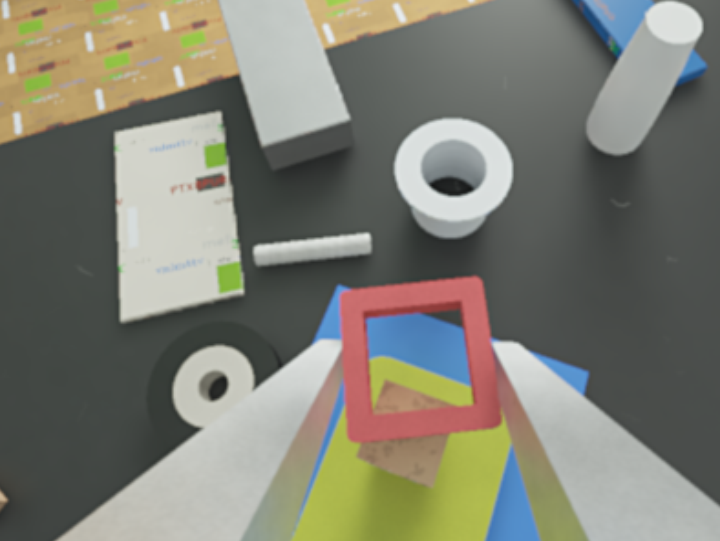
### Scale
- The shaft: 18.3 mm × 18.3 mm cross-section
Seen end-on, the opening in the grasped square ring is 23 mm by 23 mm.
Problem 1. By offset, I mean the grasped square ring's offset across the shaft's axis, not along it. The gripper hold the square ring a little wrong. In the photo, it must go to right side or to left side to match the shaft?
Left side
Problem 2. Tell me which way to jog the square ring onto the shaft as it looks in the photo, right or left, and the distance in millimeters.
Left, 2.5 millimeters
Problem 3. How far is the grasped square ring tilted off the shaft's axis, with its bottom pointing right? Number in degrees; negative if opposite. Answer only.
2
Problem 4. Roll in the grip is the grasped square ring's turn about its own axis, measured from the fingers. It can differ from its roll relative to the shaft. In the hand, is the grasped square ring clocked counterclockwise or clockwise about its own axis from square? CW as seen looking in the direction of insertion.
counterclockwise
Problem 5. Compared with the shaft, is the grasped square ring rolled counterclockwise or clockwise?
counterclockwise
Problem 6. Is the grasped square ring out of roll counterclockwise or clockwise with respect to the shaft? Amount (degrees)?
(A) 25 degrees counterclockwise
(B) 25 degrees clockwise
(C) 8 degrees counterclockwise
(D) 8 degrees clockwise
A
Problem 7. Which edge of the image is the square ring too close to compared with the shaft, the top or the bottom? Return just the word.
top
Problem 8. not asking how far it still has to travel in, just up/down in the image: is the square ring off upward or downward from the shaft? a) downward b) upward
b
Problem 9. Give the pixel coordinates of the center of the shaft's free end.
(407, 431)
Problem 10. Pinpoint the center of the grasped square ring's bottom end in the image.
(418, 361)
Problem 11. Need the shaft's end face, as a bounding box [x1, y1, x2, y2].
[355, 378, 458, 487]
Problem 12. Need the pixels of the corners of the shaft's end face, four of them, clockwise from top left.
(384, 378), (458, 406), (432, 487), (355, 457)
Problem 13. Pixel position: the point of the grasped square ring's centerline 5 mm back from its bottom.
(417, 358)
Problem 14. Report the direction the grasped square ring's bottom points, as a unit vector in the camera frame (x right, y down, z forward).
[0.03, 0.37, 0.93]
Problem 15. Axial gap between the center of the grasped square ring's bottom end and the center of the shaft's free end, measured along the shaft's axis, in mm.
Unclear from nearly end-on: roughly 0 to 7 mm. A side view would settle it.
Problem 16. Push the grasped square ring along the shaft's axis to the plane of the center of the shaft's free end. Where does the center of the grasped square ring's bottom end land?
(418, 362)
